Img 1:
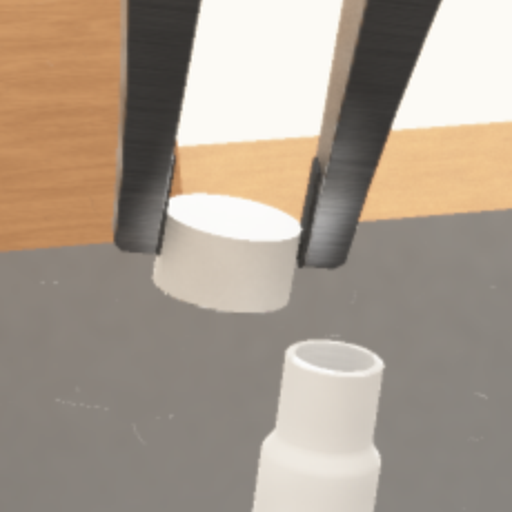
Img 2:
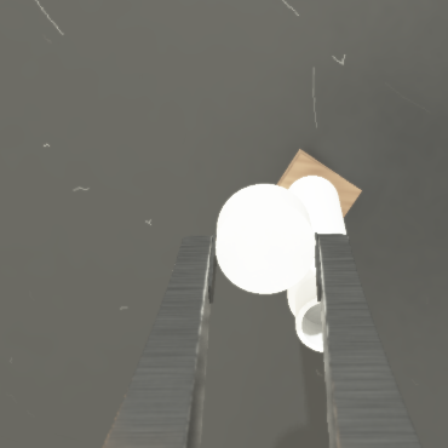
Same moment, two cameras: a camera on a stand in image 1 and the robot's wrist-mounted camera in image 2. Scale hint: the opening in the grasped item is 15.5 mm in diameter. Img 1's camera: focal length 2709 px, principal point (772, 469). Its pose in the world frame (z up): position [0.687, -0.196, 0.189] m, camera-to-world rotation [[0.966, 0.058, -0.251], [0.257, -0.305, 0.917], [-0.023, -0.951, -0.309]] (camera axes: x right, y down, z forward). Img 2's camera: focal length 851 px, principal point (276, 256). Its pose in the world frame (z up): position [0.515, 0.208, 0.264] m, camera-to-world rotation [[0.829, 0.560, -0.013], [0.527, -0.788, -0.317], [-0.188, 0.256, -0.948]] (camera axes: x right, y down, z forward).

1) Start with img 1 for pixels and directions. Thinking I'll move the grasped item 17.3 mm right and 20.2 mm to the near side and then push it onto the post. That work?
No. Tilt the grasped item's back end 2.4° left, pivoting on its leading end. Then make that move, and slide it straight on.
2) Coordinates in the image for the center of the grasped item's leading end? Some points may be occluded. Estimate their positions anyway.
(220, 290)
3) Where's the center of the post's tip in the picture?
(335, 357)
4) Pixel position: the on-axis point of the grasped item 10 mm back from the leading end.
(231, 225)
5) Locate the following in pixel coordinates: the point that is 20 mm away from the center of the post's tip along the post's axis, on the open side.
(354, 223)
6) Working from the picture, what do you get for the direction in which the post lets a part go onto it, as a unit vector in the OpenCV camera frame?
[-0.19, 0.91, 0.36]
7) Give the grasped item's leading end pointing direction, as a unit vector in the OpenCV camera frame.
[-0.23, 0.91, 0.34]
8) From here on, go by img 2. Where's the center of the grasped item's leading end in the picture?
(264, 228)
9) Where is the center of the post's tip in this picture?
(326, 325)
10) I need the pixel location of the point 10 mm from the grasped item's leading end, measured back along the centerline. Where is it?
(265, 245)
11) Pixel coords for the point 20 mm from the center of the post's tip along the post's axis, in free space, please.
(332, 370)
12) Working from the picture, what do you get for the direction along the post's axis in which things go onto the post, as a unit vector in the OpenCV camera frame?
[0.00, -0.37, 0.93]
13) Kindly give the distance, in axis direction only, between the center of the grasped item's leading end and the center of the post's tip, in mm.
0.6
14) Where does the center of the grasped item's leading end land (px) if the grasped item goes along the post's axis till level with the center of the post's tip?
(264, 227)
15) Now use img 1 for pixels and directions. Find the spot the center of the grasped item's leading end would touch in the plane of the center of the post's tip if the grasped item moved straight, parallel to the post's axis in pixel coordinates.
(220, 293)
